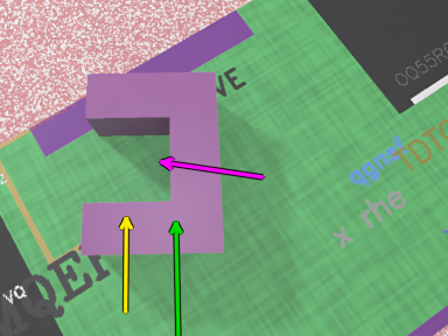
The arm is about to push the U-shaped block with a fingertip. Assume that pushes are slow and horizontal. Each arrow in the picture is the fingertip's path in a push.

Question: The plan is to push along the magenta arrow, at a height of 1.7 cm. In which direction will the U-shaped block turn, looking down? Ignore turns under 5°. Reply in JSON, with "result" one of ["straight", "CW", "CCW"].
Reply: {"result": "straight"}
